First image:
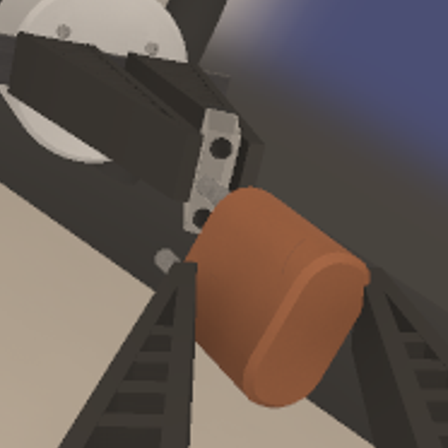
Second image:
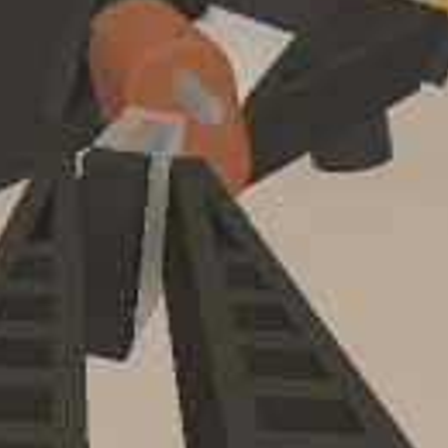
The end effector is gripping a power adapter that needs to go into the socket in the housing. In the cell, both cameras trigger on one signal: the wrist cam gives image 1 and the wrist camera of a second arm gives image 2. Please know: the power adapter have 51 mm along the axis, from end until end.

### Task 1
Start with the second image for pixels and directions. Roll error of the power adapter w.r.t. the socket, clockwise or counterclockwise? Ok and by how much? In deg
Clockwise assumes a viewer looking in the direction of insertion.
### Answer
clockwise, 18°
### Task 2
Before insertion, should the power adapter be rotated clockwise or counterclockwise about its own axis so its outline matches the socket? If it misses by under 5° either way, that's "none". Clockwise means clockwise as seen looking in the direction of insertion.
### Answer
counterclockwise
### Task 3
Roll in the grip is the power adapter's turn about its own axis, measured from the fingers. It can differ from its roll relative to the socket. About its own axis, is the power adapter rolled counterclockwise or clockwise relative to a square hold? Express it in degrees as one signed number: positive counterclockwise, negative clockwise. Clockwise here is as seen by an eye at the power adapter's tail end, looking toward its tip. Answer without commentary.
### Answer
-32
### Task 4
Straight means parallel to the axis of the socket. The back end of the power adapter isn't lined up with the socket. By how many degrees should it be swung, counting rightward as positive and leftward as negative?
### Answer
+28°
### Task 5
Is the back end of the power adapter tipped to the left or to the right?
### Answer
left
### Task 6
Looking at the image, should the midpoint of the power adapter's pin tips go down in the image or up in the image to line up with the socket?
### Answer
up
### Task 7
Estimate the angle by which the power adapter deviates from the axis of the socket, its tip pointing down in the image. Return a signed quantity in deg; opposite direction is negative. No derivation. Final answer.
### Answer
3
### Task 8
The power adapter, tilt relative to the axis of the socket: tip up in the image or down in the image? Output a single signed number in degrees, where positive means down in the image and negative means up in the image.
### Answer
3
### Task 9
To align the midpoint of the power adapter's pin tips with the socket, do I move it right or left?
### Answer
left
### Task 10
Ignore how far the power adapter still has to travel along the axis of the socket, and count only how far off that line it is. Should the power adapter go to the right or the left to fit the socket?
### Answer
It should go to the left.
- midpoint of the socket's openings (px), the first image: (212, 184)
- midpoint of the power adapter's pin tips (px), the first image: (182, 220)
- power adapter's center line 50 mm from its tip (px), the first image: (309, 334)
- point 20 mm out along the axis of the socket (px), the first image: (214, 214)
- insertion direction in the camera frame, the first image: [-0.03, -0.37, 0.93]
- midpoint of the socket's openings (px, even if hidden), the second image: (146, 201)
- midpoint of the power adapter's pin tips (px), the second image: (225, 168)
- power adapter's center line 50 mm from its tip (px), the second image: (143, 78)
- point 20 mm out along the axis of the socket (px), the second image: (175, 161)
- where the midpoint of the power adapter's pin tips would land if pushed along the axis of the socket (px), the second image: (194, 218)
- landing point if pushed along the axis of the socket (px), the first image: (182, 183)
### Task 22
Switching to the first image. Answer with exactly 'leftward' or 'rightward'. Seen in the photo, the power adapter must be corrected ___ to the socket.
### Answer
rightward
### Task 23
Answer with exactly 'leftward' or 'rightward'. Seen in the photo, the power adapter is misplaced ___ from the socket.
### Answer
leftward
